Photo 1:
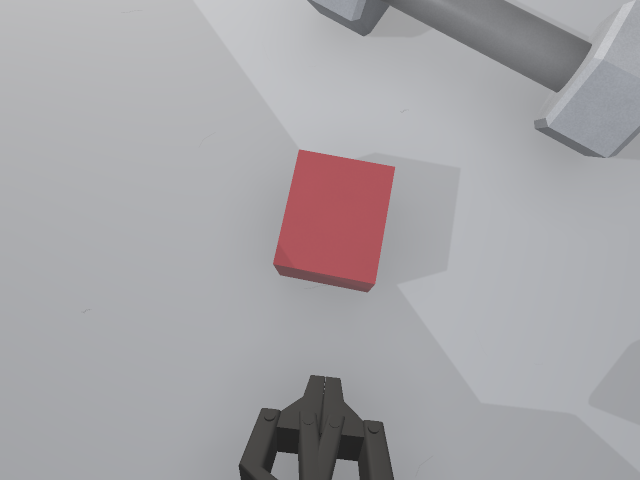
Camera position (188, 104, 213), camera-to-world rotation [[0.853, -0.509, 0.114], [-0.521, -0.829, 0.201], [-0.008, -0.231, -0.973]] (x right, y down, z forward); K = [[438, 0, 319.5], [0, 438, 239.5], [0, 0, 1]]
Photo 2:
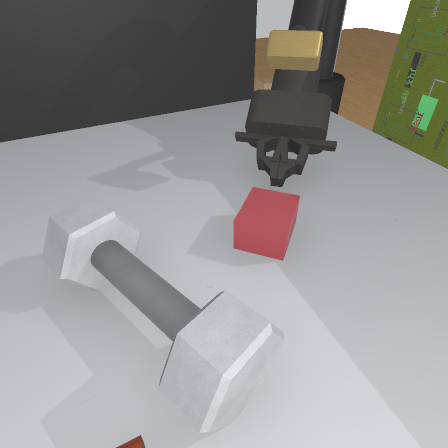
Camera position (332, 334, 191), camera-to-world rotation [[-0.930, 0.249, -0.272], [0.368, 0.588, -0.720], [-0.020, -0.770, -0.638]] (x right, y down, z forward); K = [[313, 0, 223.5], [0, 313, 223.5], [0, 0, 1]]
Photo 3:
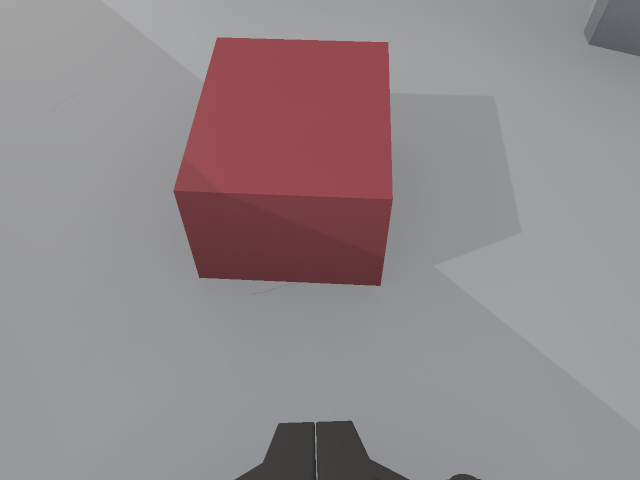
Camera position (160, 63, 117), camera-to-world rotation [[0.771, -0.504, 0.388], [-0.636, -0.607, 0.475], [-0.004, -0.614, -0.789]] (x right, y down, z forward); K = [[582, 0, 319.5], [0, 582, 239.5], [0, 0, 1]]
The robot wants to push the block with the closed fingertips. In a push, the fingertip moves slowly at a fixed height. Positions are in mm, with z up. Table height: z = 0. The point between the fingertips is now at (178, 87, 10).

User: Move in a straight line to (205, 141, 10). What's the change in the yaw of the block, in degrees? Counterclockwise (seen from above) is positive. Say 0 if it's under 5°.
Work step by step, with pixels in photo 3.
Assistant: The push goes from (316, 476) to (260, 221).
In photo 3, it goes mostly up.
The center of mass is at (296, 157). Projected to the push's height, it's at (296, 172).
The push's line passes left of the center of mass.
Pushing up, left of the center of mass, turns it clockwise.
Answer: -6
